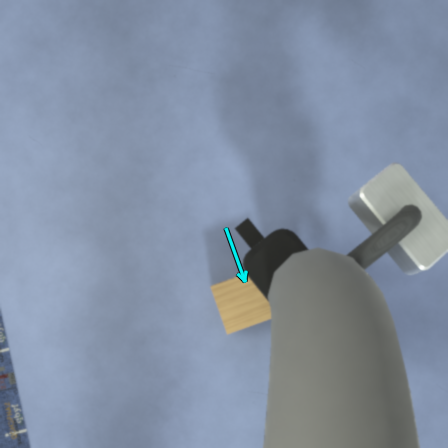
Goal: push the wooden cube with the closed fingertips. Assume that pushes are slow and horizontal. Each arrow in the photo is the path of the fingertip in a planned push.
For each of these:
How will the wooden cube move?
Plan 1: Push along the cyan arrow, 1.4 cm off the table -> It slides, and turns clockwise by about 10° (seen from above).
